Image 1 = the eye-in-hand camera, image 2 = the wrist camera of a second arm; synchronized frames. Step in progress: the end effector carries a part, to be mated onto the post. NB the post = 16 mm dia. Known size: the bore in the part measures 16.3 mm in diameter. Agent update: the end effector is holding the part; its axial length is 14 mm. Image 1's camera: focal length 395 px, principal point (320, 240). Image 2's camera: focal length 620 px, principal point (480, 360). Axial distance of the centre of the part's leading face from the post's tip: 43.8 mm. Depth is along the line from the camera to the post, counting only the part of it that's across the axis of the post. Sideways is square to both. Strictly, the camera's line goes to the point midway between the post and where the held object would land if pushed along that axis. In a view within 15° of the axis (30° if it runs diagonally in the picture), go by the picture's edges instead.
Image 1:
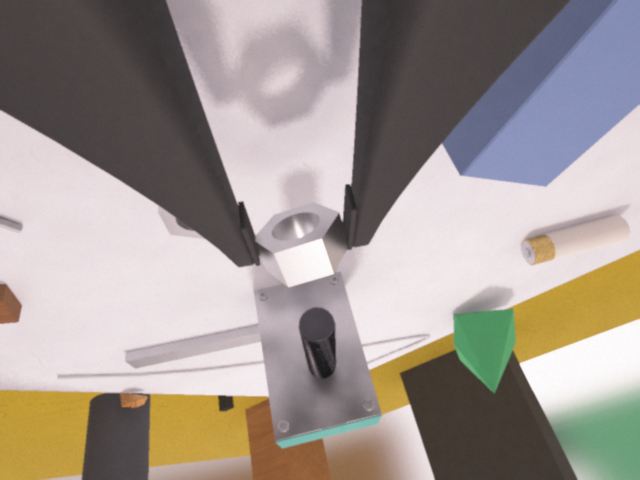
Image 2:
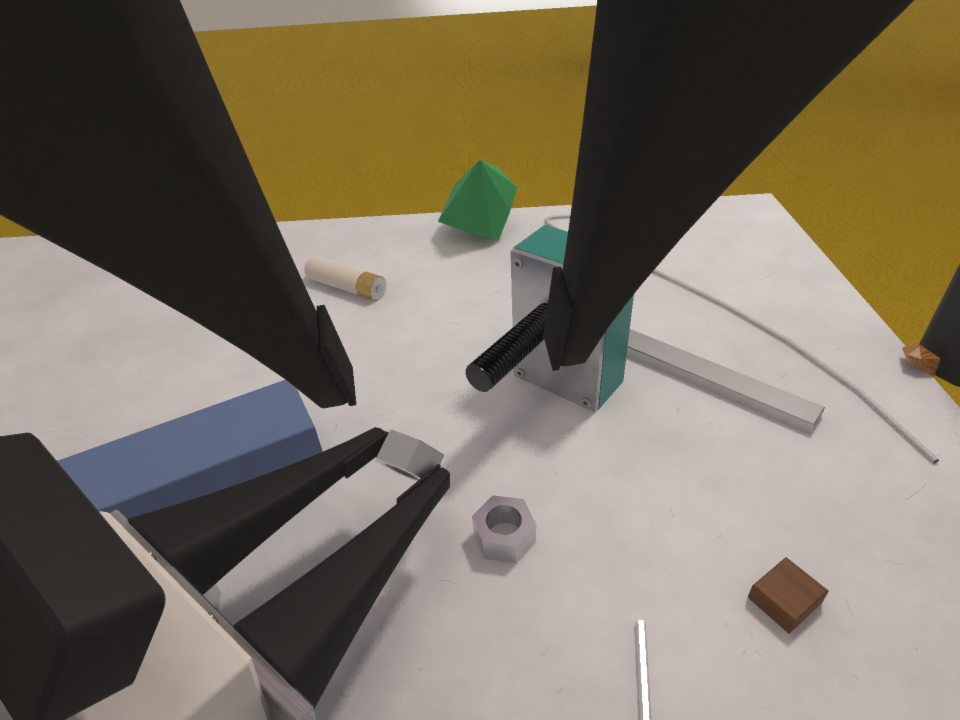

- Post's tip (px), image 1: (316, 323)
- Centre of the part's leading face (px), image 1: (308, 258)
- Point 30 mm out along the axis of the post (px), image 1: (312, 293)
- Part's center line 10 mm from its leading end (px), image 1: (299, 234)
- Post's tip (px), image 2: (477, 379)
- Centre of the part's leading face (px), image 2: (415, 443)
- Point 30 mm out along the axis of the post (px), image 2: (435, 415)
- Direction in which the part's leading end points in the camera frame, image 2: [0.40, -0.86, 0.31]
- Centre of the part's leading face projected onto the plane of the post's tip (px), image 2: (477, 388)
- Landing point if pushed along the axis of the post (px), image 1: (314, 309)
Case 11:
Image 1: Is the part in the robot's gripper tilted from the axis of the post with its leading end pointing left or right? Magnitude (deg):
Right, 10.9 degrees
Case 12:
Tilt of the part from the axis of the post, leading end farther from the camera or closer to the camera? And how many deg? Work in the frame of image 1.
Closer, 25.8 degrees
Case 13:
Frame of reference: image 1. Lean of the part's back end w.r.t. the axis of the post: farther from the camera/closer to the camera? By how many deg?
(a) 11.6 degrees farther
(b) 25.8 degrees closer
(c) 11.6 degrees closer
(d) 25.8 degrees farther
d
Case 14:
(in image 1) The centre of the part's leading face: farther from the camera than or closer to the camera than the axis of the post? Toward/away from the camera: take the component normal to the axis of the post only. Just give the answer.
Farther
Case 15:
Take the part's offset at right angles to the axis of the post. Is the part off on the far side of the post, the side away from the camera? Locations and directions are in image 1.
Yes
